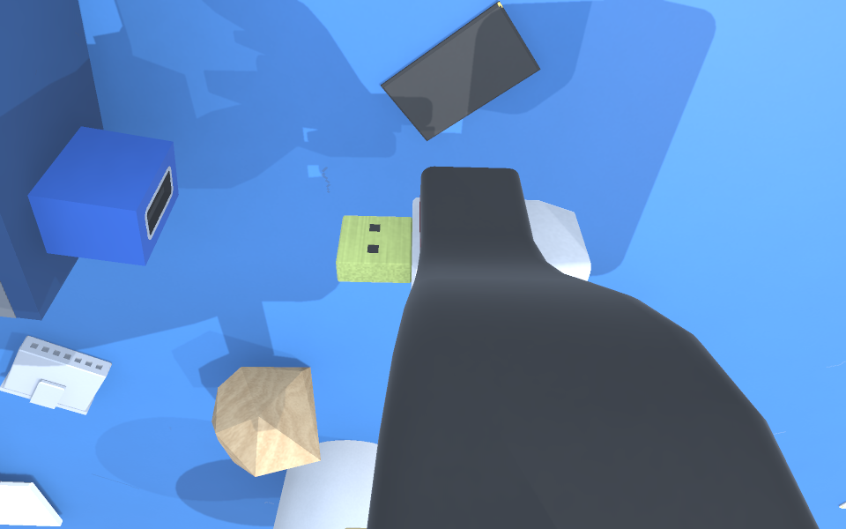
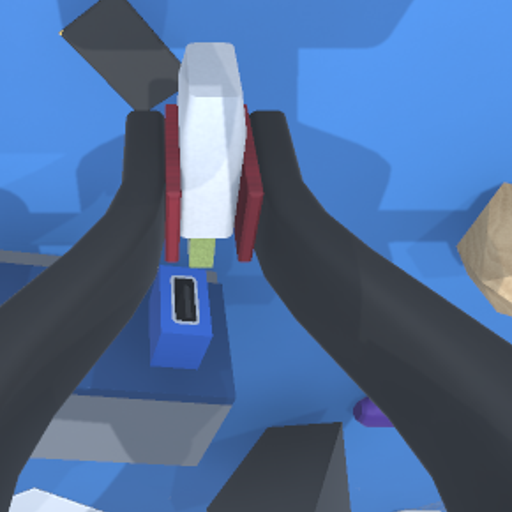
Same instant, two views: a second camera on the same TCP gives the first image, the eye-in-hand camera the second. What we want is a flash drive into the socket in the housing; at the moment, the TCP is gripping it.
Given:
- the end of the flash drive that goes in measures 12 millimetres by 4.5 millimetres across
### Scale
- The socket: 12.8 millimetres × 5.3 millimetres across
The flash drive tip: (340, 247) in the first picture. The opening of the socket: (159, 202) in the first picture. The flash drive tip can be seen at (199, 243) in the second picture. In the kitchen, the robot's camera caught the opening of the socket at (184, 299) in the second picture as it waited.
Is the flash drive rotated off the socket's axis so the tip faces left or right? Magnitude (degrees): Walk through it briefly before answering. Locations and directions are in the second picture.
Tip at (199, 243)
30 mm back along its center line: (208, 122)
If it were straight, that would be at (242, 122)
The difference has a component of 31.3 px left
At about 6.28 px/mm, that's 31.3 / 6.28 = 5.0 mm
Its rear end leans asin(5.0 / 30) = 10° that way, so its tip points right
Answer: Right, 10°

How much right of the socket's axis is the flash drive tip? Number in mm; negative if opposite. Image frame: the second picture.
-1.1

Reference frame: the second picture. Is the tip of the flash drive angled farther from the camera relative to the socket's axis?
Yes

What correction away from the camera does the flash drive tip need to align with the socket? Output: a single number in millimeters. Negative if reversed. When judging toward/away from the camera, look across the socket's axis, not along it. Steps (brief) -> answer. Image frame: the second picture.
The second picture: tip at (199, 243), socket at (184, 299)
The first picture: tip at (340, 247), socket at (159, 202)
Let g be the gap along the axis, d the offset away from the second picture's camera, and s the offset to the right in the second picture
s ≈ -1.1 mm
In the second picture it looks 11.0 mm out along the axis: 0.61 g + 0.79 d + 0.01 s = 11.0
In the first picture it looks 28.0 mm out along the axis: 0.96 g + 0.25 d + 0.1 s = 28.0
Solving: g = 32.1 mm, d = -10.9 mm
Answer: +10.9

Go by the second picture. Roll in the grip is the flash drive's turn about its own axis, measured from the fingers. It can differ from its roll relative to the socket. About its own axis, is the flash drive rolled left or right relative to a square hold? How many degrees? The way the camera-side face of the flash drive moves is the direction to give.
0°
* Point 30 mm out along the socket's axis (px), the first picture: (330, 227)
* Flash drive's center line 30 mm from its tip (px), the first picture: (518, 251)
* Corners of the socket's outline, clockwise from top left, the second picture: (173, 277), (193, 279), (196, 322), (175, 320)
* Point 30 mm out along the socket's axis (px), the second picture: (214, 217)
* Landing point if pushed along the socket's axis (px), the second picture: (167, 332)
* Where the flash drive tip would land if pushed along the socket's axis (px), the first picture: (137, 218)

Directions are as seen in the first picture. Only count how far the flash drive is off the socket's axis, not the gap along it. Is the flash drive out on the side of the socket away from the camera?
No

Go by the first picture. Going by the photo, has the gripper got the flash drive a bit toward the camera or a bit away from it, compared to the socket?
A bit toward the camera, 10.4 mm.

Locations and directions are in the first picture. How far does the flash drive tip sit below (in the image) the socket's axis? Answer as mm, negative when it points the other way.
+3.2

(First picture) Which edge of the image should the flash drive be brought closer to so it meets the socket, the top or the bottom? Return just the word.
top
